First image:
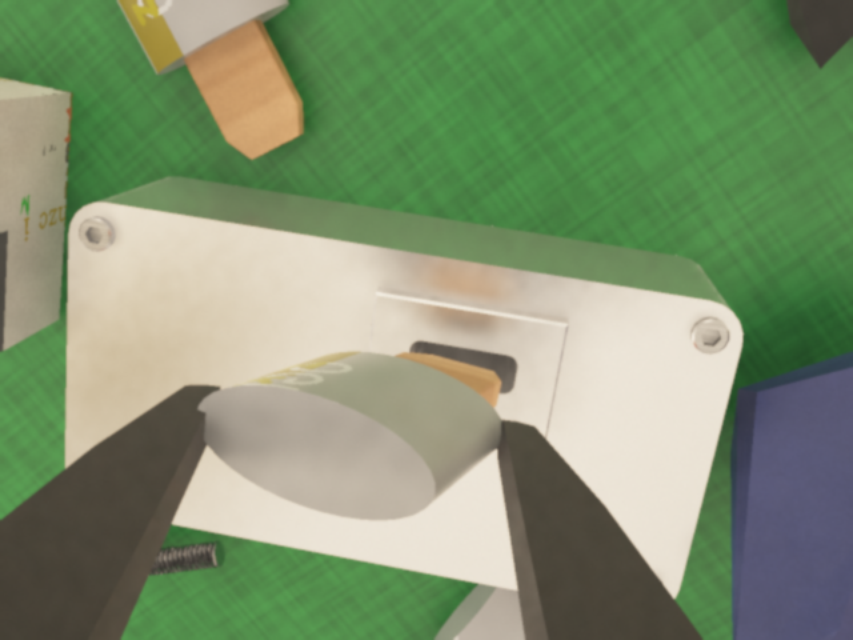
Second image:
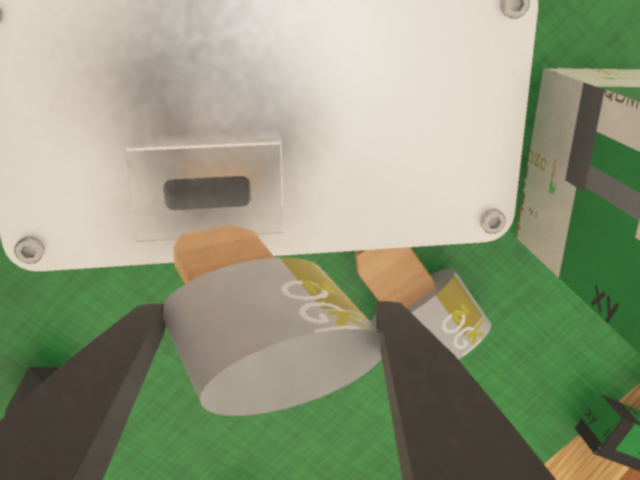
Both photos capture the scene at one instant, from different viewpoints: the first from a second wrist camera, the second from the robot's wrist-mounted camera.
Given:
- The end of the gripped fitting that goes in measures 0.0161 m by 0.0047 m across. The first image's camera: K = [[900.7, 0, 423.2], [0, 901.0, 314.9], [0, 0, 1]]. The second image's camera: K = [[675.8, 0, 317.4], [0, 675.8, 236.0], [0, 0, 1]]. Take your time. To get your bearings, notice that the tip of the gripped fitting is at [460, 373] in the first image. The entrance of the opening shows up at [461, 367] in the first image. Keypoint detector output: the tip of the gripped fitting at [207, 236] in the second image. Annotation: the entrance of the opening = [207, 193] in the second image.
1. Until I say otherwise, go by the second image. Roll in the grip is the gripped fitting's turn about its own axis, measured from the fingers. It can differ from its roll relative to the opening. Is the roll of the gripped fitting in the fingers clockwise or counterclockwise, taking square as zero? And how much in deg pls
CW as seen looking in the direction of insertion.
clockwise, 2°
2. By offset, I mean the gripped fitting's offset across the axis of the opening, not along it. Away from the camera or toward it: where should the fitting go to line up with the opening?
Toward it
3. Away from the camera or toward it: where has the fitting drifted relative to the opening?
Away from it
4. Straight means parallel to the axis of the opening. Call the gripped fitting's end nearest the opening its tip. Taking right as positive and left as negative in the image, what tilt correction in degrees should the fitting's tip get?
18°
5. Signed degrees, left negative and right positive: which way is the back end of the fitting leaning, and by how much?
+18°
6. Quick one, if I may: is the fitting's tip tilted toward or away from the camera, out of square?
Toward
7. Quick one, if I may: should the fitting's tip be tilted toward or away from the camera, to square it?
Away
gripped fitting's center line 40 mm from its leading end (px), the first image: [329, 440]
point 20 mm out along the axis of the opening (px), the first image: [450, 414]
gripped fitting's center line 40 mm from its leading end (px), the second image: [287, 354]
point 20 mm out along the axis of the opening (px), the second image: [207, 228]
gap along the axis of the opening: 13.9 mm
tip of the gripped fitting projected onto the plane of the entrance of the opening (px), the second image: [207, 211]
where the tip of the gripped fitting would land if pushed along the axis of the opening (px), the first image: [467, 344]
